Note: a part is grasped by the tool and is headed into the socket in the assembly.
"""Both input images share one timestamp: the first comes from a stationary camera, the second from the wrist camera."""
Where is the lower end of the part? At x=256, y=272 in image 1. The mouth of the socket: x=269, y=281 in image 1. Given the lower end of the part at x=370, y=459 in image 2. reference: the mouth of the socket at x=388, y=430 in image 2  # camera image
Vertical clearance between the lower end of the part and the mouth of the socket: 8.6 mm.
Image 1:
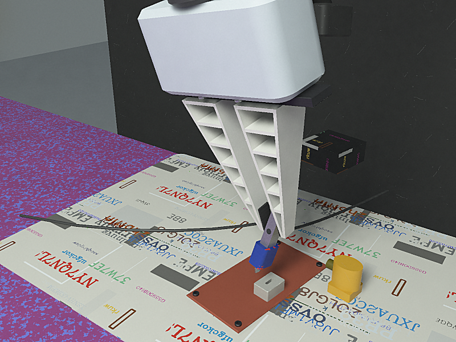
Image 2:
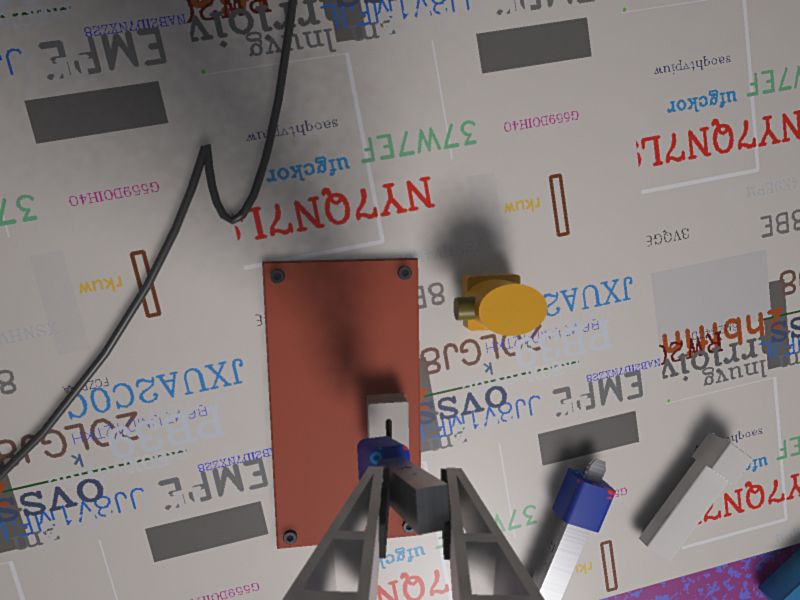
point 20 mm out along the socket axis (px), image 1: x=270, y=260
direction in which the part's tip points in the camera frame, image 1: [-0.28, 0.88, 0.38]
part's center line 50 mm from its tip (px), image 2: x=415, y=495

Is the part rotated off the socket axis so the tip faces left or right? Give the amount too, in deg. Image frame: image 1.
left, 16 deg

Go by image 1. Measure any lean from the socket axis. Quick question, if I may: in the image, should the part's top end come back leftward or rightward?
It should come back 16° leftward.
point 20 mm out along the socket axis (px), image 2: x=395, y=452
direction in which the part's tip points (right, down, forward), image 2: [-0.29, 0.12, 0.95]
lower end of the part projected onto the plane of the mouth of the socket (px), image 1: x=256, y=280
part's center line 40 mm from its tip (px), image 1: x=272, y=230
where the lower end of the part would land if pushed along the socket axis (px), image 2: x=368, y=449

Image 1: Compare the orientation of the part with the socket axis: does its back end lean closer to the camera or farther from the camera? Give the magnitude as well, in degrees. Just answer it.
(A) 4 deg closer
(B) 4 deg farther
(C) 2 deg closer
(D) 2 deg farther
B

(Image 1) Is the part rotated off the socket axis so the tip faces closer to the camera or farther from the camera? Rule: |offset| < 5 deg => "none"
none
